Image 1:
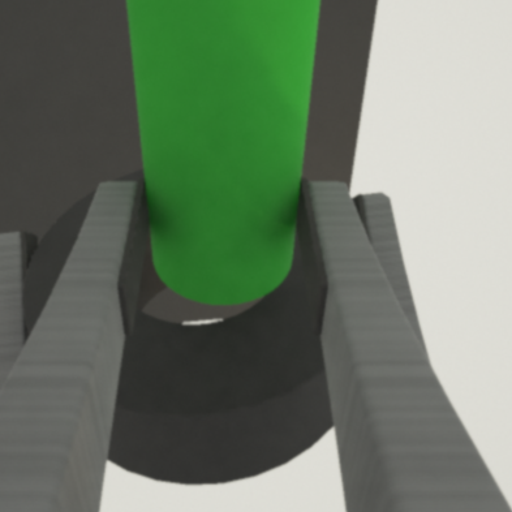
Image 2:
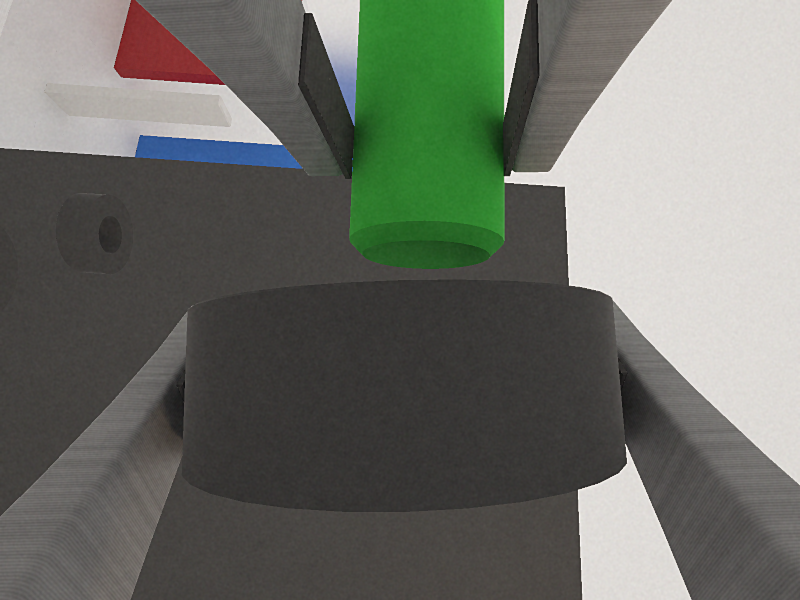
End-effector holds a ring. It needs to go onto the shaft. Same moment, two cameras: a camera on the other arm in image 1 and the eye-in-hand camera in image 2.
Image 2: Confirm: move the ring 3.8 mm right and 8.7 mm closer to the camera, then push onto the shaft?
Not yet. Swing the ring's rear end 3° left, pivoting on its leading end. Then make that move, and push it straight on.
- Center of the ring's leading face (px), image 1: (198, 258)
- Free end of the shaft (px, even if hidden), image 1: (222, 260)
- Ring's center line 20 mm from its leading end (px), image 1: (206, 326)
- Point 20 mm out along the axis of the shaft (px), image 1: (222, 334)
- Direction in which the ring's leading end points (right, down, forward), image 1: [-0.05, -0.77, -0.63]
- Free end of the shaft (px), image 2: (425, 256)
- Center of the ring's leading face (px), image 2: (400, 313)
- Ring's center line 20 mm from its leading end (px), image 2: (403, 437)
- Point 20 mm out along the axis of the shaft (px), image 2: (422, 391)
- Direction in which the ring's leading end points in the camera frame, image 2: [-0.03, -0.99, 0.13]
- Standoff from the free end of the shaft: 7.9 mm
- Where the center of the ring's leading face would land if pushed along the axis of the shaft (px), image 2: (401, 267)
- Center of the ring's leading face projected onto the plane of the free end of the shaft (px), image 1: (197, 226)
